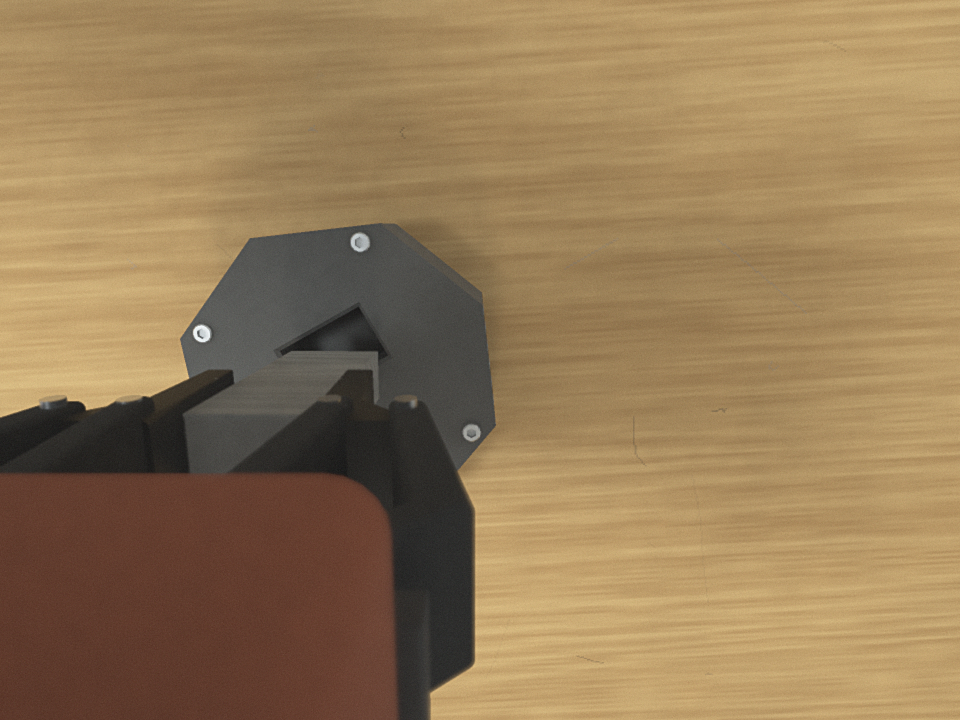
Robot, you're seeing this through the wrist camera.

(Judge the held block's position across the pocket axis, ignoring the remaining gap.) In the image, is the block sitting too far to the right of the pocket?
Yes
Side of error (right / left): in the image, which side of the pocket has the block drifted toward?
Right
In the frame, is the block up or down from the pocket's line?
It's down from the line in the frame.
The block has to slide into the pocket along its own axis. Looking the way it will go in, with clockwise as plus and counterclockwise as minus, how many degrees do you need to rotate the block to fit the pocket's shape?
-29°
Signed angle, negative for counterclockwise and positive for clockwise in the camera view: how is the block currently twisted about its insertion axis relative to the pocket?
29°
